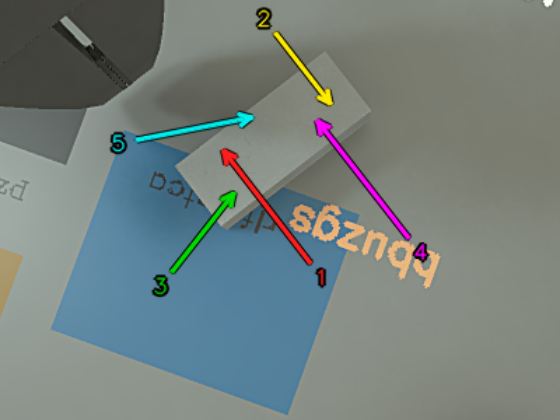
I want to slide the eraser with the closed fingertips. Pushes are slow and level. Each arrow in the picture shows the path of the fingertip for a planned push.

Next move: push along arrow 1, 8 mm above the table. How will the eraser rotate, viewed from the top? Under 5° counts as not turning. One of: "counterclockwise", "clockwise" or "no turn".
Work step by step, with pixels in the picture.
The push goes from (309, 262) to (224, 151).
In the picture, it goes mostly up.
The center of mass is at (274, 143).
The push's line passes left of the center of mass.
Pushing up, left of the center of mass, turns it clockwise.
Answer: clockwise
